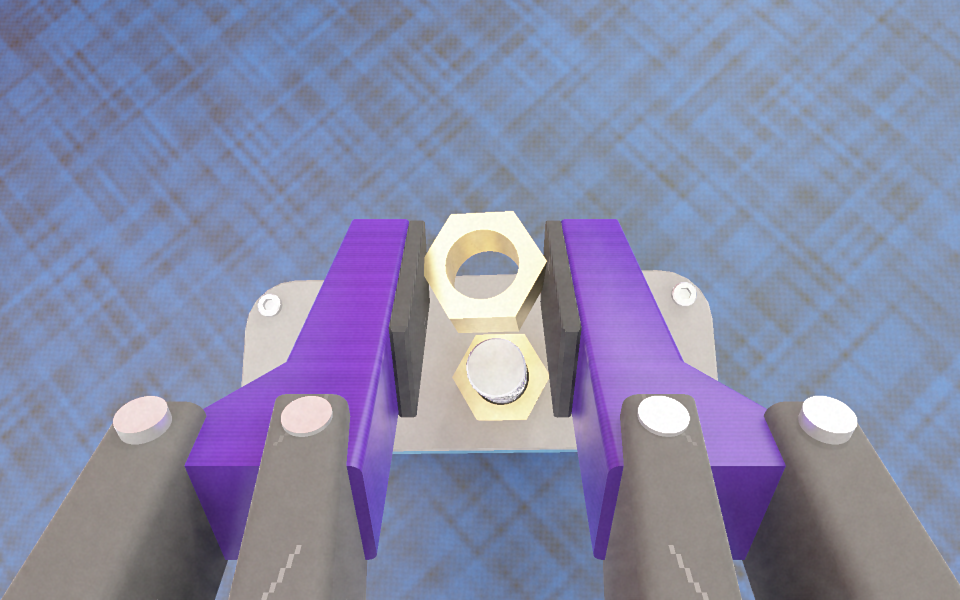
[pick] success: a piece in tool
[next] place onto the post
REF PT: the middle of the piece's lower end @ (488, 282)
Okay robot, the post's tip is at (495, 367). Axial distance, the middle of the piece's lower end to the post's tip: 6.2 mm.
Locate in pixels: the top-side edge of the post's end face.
(495, 337)

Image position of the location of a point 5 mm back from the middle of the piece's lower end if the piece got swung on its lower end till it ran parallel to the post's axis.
(486, 275)

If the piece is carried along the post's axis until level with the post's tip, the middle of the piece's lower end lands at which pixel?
(490, 291)

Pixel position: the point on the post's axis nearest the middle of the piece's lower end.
(493, 363)

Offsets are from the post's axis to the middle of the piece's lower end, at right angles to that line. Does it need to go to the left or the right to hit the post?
right

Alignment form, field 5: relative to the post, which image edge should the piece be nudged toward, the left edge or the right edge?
Right edge

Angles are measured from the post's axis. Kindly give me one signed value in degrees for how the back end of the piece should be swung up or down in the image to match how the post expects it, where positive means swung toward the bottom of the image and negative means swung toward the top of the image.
+6°

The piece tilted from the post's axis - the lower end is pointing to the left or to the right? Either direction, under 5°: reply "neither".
neither

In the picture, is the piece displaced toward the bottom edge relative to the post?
No
